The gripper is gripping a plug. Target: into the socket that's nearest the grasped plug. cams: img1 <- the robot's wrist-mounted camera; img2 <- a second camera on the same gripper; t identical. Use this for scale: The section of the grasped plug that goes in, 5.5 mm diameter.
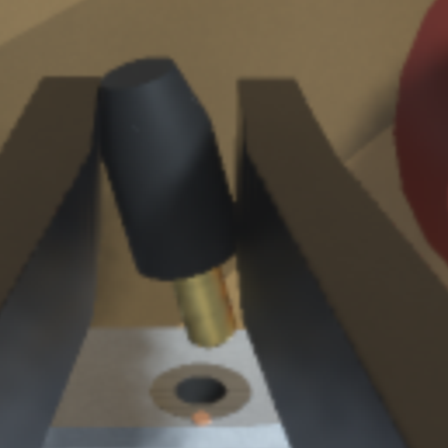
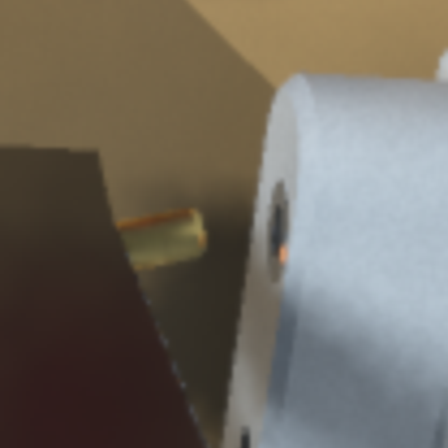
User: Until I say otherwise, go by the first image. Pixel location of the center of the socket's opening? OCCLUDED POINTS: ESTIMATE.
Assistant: (200, 390)
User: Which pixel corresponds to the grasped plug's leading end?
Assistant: (214, 337)
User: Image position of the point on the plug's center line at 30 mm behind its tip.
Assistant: (141, 87)
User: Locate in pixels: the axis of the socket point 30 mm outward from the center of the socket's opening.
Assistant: (205, 144)
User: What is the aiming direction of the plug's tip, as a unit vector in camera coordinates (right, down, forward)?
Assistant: [0.23, 0.90, 0.36]
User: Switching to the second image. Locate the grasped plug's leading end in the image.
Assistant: (202, 230)
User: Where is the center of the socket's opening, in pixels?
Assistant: (277, 231)
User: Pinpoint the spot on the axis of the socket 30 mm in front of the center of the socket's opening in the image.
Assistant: (7, 216)
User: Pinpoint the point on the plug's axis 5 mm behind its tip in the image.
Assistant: (157, 239)
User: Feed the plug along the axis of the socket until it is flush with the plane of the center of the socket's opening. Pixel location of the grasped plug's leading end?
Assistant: (284, 235)
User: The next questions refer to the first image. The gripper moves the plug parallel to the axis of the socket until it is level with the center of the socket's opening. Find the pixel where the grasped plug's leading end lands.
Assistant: (212, 408)
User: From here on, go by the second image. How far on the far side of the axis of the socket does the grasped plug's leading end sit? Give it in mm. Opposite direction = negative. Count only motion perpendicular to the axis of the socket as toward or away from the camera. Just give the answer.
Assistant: -3.8
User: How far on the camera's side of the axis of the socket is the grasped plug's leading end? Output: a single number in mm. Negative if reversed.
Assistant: 3.8
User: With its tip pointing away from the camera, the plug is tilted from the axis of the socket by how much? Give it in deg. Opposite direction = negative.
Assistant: -6
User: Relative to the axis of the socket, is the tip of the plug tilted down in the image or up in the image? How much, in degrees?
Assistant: up, 14°
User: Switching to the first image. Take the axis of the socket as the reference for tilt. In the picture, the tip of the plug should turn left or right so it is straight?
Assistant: left
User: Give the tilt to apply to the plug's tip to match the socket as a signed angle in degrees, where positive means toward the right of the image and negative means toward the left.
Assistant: -15°
